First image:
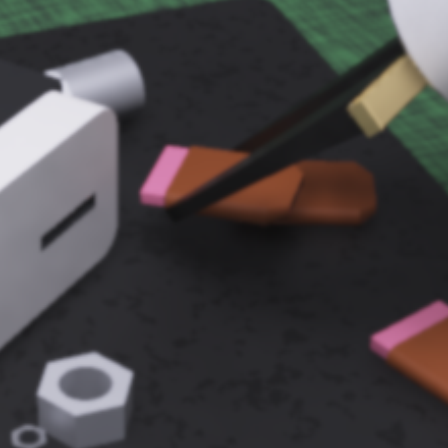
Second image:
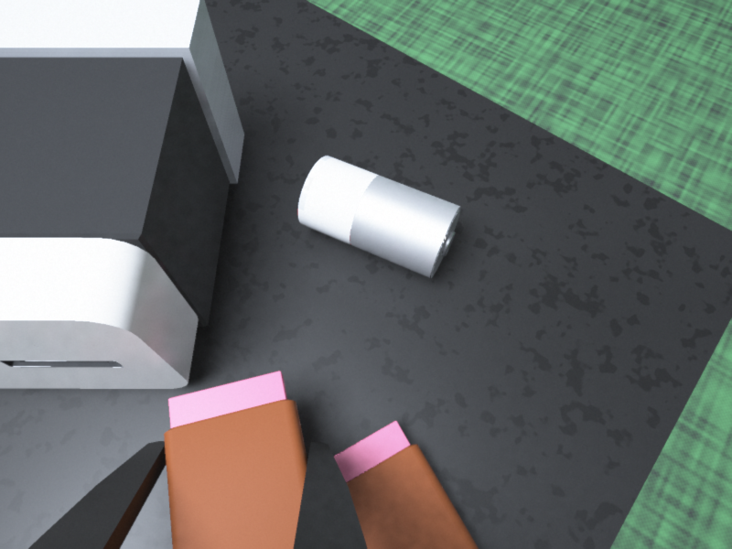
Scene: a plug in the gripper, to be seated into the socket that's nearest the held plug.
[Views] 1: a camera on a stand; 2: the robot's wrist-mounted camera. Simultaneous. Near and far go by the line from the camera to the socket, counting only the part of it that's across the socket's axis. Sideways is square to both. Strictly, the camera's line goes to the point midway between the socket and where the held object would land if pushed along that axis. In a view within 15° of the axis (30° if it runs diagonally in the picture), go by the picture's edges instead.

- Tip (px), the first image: [154, 174]
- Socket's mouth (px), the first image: [68, 221]
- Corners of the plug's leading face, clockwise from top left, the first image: [166, 146], [167, 157], [140, 203], [140, 191]
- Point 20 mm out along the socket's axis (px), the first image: [121, 240]
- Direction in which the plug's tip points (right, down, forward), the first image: [-0.93, -0.16, 0.32]
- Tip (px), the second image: [227, 386]
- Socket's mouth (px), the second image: [62, 363]
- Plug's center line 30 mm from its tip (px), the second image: [243, 502]
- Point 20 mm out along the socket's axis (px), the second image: [41, 440]
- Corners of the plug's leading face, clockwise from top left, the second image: [168, 398], [280, 370], [283, 375], [173, 402]
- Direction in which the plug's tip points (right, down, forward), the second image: [-0.25, -0.85, 0.46]
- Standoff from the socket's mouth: 5 mm
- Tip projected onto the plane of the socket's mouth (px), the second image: [229, 369]
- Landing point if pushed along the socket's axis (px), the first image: [141, 170]
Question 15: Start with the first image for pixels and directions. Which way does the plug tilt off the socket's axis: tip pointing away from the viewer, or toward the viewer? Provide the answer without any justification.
Toward
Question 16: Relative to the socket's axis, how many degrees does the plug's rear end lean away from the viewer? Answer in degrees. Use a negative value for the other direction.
+11
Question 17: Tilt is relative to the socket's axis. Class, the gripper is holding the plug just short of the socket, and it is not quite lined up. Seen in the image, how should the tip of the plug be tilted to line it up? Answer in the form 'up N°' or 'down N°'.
up 10°
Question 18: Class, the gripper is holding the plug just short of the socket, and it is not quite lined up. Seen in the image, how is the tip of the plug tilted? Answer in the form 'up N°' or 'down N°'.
down 10°
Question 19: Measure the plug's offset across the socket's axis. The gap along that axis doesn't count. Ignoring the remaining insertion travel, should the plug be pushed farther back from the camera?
No.
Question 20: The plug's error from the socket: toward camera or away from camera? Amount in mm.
Away from camera, 37 mm.
